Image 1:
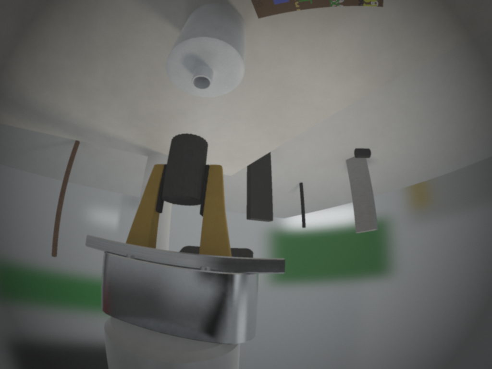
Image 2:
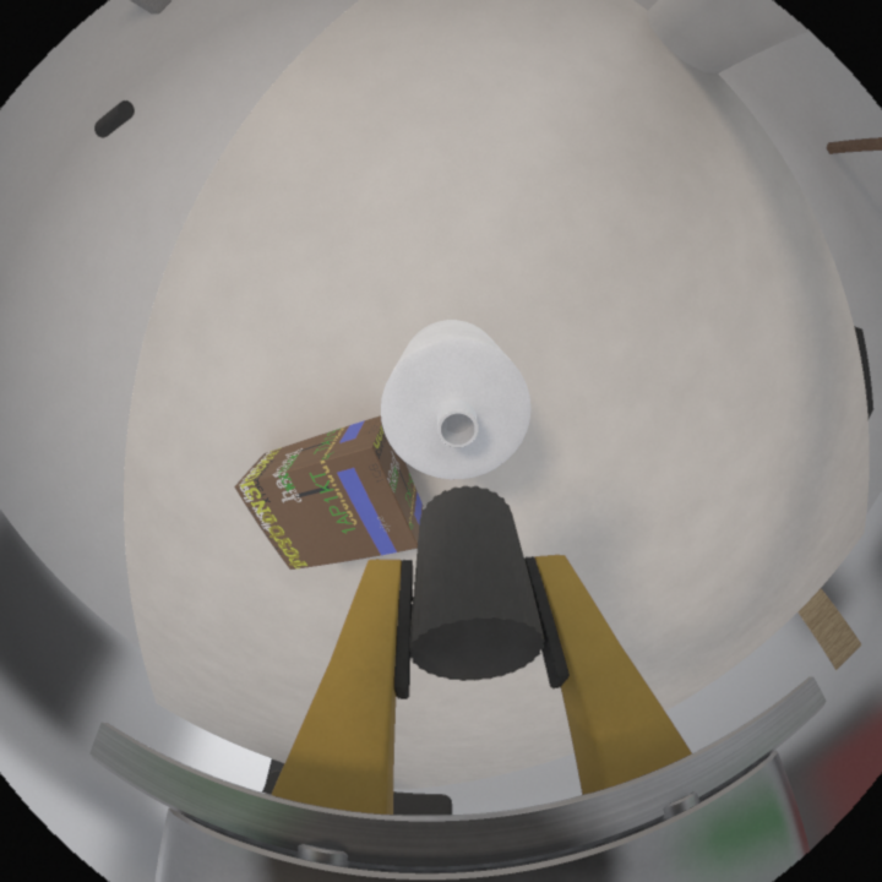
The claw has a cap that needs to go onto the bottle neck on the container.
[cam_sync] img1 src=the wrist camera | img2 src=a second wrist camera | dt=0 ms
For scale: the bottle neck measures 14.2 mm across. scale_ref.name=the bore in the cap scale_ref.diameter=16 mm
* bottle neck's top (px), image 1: (201, 82)
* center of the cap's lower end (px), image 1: (189, 143)
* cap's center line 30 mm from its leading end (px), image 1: (182, 198)
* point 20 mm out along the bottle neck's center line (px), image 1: (197, 104)
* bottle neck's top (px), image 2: (457, 429)
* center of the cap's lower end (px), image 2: (466, 524)
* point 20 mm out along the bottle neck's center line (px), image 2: (460, 457)
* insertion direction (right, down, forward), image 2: [0.00, -0.43, 0.90]
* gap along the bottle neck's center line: 49.2 mm
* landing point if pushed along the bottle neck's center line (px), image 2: (457, 431)
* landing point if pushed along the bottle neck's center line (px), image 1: (201, 82)

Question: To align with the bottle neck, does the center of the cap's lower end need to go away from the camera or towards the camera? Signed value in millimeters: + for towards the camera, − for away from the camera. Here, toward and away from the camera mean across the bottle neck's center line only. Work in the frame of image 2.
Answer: 0.7

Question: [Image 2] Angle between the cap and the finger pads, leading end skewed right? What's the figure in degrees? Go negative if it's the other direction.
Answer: 2

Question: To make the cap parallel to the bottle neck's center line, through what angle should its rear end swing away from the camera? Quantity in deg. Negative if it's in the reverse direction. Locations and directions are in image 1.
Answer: 0

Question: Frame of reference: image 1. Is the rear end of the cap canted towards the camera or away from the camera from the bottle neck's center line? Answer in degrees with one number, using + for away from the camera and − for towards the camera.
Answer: 0

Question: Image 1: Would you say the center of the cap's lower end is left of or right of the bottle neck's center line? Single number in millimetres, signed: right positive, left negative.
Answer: -0.2
